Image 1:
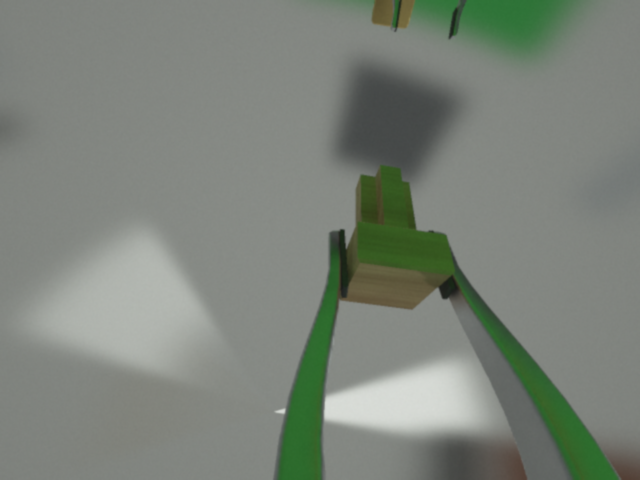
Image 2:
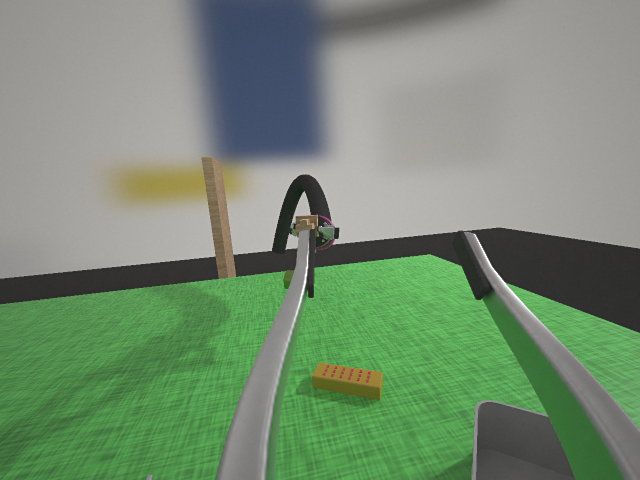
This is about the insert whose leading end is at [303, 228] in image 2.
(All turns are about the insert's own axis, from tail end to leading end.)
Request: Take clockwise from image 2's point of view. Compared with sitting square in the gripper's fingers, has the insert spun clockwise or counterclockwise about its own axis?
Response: Counterclockwise
